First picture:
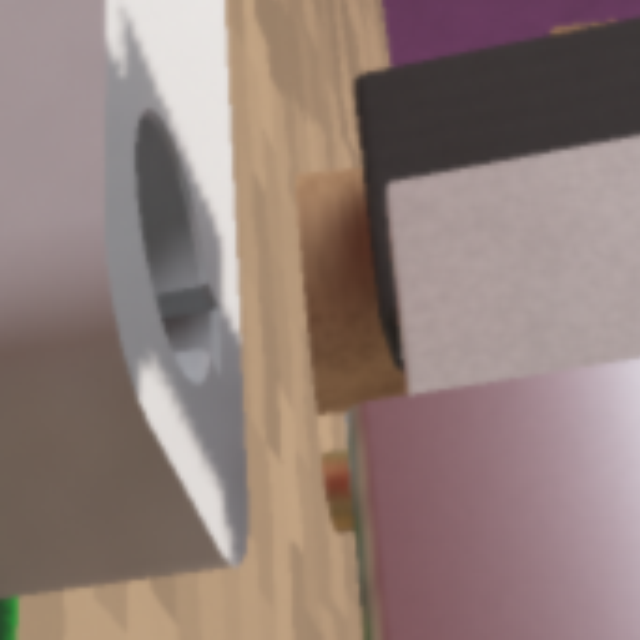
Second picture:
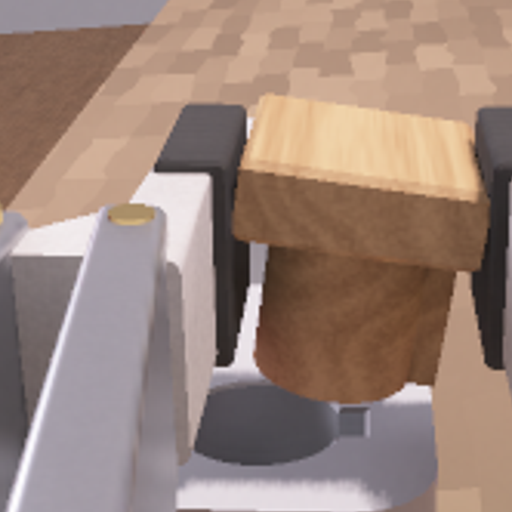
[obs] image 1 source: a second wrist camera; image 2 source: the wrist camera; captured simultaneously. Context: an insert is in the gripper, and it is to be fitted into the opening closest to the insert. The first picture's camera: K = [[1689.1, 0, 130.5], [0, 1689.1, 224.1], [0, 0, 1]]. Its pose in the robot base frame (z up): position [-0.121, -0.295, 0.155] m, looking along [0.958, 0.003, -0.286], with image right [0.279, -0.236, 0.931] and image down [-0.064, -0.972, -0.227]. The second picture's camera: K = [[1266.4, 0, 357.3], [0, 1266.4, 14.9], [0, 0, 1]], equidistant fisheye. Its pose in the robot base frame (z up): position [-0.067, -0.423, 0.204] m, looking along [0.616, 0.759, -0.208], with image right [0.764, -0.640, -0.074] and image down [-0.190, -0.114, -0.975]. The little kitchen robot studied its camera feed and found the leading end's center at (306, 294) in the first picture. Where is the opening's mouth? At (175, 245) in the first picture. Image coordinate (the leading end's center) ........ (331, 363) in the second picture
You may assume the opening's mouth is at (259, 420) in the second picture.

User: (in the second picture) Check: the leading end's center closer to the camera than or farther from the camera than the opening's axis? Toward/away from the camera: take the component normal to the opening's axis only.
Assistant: Closer
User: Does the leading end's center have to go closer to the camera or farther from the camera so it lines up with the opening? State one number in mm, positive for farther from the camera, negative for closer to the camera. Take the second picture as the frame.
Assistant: +1
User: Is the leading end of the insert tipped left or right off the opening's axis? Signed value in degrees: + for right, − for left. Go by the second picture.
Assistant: -8
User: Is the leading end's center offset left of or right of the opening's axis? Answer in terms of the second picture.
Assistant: Right
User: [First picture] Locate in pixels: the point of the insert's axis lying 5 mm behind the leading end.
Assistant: (365, 288)
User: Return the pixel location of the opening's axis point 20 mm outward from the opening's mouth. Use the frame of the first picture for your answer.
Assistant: (418, 201)
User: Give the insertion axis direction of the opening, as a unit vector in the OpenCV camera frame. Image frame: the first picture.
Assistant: [-0.96, 0.18, 0.23]
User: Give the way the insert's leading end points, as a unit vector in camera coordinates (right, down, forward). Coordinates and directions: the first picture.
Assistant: [-0.99, 0.09, 0.12]
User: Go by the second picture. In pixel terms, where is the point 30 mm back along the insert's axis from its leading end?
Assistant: (366, 149)
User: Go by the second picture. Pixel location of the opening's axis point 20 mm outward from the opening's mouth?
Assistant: (255, 285)
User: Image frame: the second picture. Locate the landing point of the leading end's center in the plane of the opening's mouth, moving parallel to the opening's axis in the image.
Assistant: (331, 422)
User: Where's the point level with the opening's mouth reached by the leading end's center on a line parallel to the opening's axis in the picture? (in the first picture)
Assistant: (205, 311)
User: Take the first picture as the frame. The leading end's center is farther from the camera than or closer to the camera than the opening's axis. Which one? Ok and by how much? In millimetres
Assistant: Farther, 8 mm
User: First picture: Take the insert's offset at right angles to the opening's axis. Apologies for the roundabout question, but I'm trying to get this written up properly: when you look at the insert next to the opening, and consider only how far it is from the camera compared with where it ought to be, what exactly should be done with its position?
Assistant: Move it closer to the camera
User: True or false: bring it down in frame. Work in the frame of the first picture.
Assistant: False
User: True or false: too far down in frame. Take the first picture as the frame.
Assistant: True
